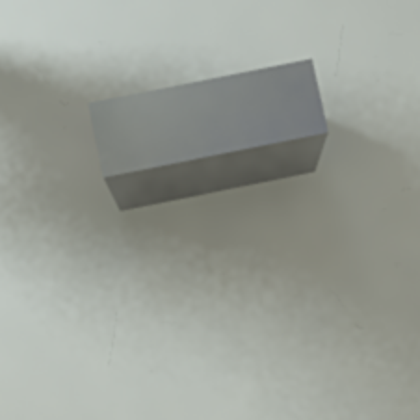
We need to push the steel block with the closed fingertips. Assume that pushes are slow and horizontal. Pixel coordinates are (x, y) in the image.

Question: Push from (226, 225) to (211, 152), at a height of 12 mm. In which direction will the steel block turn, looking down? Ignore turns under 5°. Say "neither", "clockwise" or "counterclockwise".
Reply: neither
